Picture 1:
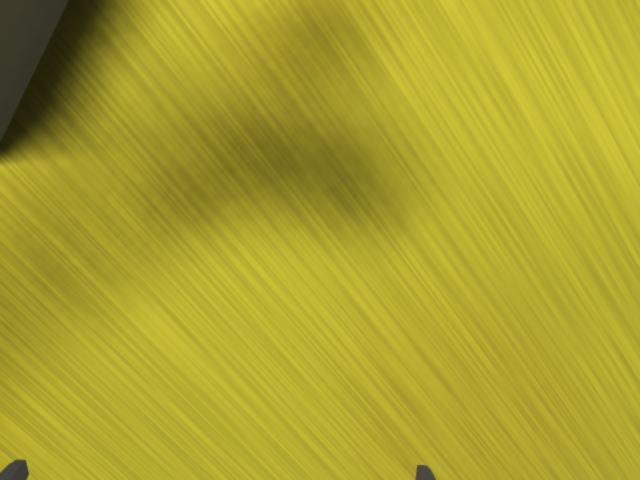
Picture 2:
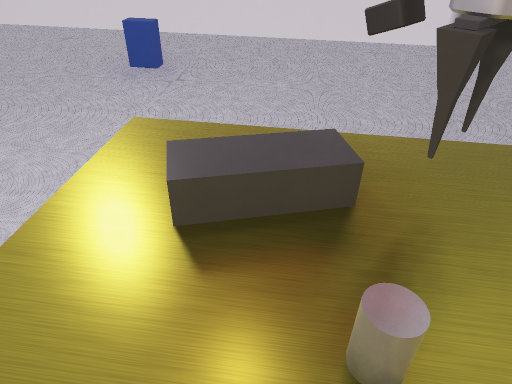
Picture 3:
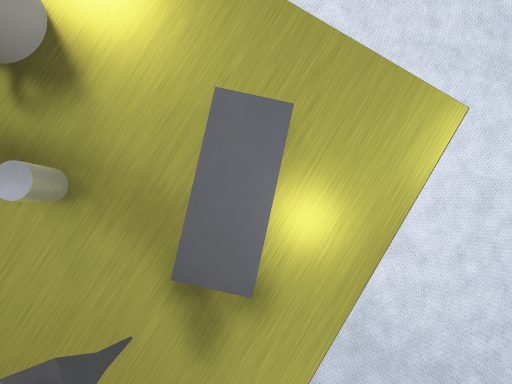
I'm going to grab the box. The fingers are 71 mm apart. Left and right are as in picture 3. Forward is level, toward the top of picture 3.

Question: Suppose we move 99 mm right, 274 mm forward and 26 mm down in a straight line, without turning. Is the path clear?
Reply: No
